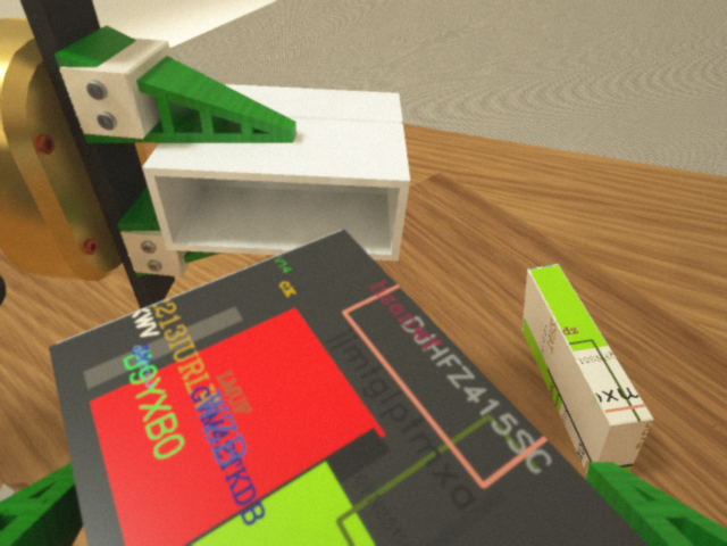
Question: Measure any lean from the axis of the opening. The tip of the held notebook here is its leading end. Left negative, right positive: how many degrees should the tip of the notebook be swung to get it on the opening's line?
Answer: 32.7°
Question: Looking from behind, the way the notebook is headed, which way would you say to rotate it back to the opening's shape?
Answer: Clockwise.
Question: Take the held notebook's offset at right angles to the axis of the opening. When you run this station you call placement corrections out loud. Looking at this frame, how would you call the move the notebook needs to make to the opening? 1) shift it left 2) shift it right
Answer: 2
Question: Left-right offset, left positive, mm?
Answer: 7 mm
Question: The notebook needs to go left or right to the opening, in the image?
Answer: Right
